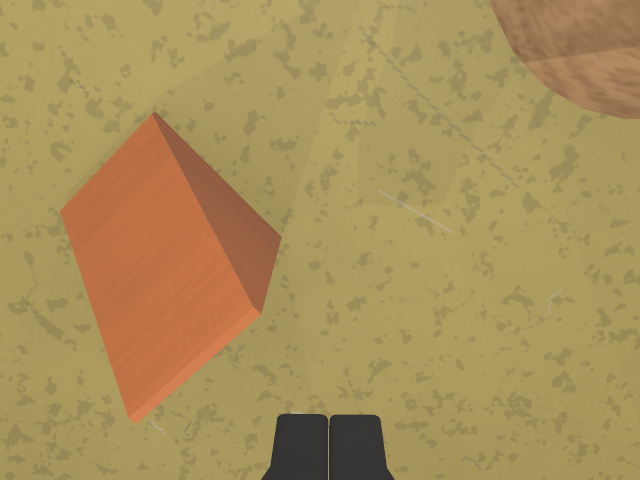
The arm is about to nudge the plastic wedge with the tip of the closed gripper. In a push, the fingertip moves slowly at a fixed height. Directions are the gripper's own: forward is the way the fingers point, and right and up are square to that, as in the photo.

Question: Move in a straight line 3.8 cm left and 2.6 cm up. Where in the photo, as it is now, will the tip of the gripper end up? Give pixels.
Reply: (132, 333)

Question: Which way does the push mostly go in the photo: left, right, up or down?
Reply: left

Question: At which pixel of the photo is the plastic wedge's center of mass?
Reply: (176, 260)

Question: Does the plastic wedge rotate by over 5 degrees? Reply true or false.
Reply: true
